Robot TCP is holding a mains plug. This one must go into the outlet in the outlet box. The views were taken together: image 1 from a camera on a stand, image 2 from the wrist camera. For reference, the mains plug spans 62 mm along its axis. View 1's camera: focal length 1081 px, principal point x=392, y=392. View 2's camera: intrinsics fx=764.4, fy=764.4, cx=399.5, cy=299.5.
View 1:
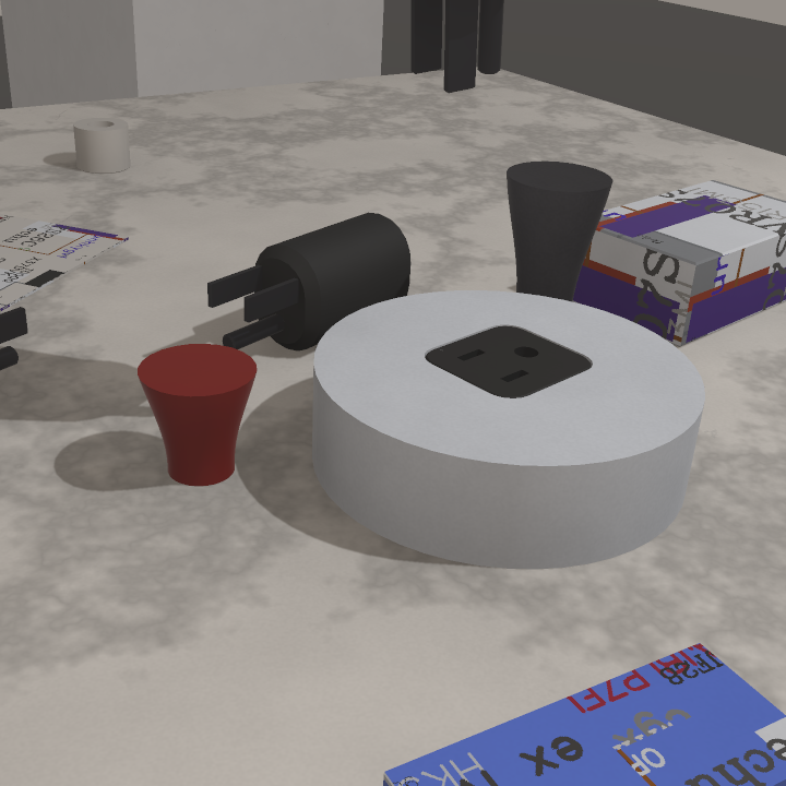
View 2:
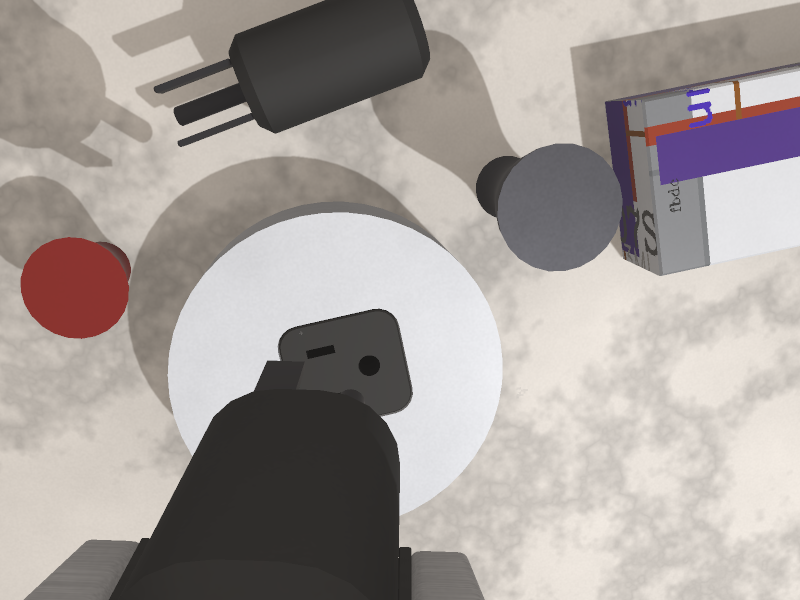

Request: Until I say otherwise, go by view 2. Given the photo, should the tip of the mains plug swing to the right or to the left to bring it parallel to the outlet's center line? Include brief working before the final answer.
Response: Tip at x=316, y=399
30 mm back along its center line: x=291, y=498
If it were straight, that would be at x=317, y=480
The difference has a component of 26.8 px to the left
At about 7.55 px/mm, that's 26.8 / 7.55 = 3.5 mm
Its back end leans asin(3.5 / 30) = 7° that way, so its tip points to the right
So: left
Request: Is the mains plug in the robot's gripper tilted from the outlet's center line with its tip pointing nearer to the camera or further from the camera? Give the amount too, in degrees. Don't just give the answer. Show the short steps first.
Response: Tip at x=316, y=399
30 mm back along its center line: x=291, y=498
If it were straight, that would be at x=317, y=480
The difference has a component of 15.8 px further from the camera
At about 6.83 px/mm, that's 15.8 / 6.83 = 2.3 mm
Its back end leans asin(2.3 / 30) = 4° that way, so its tip points nearer to the camera
So: 4 degrees nearer
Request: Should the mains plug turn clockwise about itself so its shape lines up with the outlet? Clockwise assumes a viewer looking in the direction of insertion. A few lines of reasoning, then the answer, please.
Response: Across its tip, its midline runs from x=268, y=397 to x=364, y=401
Matched to the outlet, that would run from x=270, y=407 to x=363, y=391
So it's rolled about 13° clockwise
So: no
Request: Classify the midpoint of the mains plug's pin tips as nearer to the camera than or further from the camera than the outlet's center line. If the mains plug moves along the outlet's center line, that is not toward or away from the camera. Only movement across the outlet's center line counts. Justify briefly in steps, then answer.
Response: View 2: tip at x=316, y=399, outlet at x=346, y=370
View 1: tip at x=464, y=76, outlet at x=508, y=359
Let g be the gap along the axis, d the offset away from view 2's camera, and s the offset to the right in view 2
s ≈ -6.4 mm
In view 2 it looks 4.2 mm out along the axis: 0.33 g + 0.94 d + 0.05 s = 4.2
In view 1 it looks 55.5 mm out along the axis: 0.9 g - 0.32 d + 0.29 s = 55.5
Solving: g = 58.2 mm, d = -15.6 mm
So: nearer
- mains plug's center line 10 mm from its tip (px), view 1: x=465, y=25
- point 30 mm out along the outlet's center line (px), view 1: x=523, y=227
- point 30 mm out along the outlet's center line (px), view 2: x=351, y=416
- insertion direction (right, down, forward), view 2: [-0.11, -0.24, 0.97]
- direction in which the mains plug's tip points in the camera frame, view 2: [0.01, -0.32, 0.95]
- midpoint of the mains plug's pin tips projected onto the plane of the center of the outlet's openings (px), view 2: x=316, y=313
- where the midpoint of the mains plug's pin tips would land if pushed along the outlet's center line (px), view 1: x=443, y=338
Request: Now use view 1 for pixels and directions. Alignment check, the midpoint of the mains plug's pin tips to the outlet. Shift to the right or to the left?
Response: right
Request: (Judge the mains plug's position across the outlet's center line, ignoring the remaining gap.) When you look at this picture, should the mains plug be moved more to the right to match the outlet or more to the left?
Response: right
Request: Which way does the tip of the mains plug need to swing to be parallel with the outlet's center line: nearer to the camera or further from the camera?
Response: nearer
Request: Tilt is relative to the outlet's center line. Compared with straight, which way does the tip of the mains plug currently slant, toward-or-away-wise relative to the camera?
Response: Away from the camera
